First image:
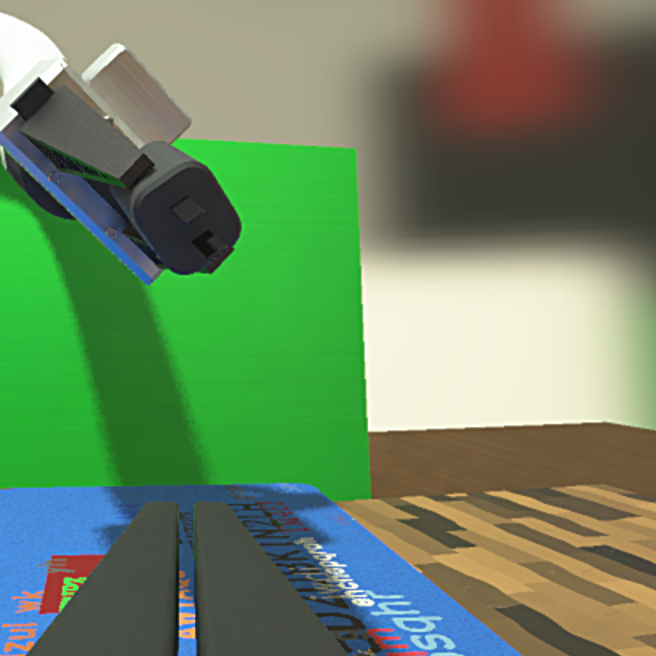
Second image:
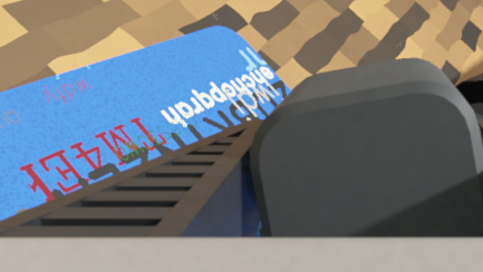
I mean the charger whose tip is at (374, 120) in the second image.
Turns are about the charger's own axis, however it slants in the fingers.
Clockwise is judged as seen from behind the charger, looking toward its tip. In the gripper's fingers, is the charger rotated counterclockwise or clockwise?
counterclockwise
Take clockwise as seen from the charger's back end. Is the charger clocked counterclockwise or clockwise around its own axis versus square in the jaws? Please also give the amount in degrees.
10 degrees counterclockwise
